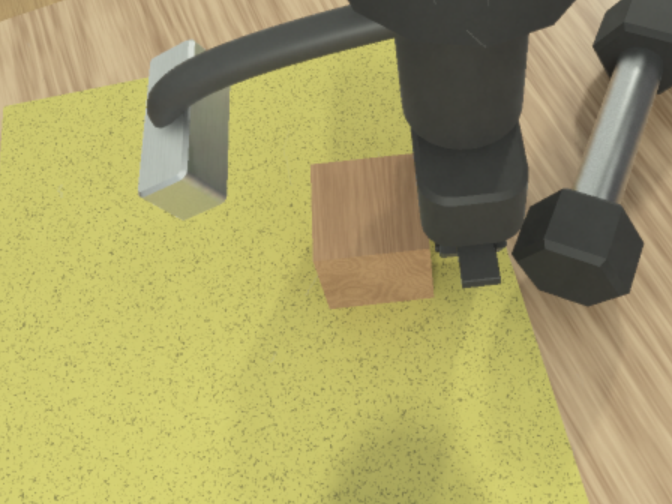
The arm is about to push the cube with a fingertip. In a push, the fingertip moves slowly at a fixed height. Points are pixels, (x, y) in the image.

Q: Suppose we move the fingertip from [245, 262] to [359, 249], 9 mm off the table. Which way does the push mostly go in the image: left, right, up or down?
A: right

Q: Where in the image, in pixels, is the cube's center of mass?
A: [373, 232]

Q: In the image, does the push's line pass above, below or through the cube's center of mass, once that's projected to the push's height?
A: Through it

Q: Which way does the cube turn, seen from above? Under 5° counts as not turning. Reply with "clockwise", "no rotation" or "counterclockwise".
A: no rotation
